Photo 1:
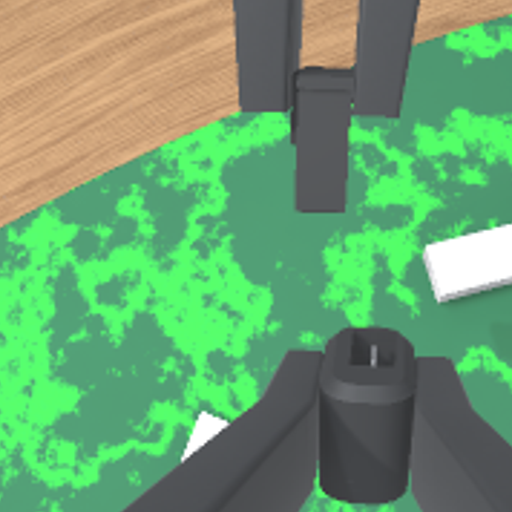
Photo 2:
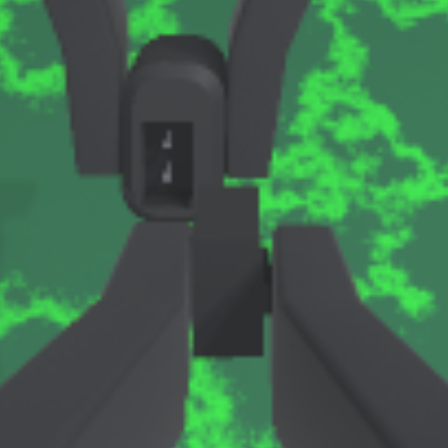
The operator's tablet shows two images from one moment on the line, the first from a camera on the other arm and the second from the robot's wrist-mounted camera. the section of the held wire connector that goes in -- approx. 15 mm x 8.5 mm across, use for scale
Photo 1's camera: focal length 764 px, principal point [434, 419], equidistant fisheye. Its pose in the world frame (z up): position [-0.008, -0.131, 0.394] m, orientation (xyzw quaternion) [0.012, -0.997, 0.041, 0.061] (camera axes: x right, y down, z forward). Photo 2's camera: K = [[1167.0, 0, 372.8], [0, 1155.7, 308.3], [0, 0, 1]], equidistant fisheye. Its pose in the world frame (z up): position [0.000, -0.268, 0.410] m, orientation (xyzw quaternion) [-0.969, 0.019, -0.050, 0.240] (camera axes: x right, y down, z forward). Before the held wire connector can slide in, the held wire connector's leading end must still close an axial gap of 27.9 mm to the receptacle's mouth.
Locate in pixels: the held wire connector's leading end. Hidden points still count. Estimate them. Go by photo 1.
[321, 201]

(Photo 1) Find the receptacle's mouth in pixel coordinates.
[374, 347]

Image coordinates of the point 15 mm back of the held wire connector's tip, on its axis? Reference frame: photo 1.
[325, 117]

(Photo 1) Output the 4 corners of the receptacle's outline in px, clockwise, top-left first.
[353, 329], [396, 331], [397, 367], [349, 364]

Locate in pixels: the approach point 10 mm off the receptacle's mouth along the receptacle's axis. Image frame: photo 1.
[377, 298]

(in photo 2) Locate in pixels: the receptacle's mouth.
[166, 164]

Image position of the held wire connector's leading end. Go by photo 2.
[229, 232]

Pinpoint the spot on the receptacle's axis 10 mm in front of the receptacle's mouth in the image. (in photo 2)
[162, 184]

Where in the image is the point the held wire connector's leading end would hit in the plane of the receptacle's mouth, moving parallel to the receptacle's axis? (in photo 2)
[231, 170]

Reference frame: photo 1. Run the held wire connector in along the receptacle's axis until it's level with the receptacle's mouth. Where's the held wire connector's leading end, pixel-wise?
[317, 342]

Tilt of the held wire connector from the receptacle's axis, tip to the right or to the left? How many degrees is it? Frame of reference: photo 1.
0°

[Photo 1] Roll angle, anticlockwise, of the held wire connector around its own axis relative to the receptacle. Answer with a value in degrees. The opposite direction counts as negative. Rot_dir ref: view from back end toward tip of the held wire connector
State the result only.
+2

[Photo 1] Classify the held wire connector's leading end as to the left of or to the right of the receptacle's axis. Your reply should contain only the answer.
left

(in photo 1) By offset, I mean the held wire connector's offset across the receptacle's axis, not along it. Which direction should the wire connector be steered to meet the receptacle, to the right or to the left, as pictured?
It should be steered to the right.
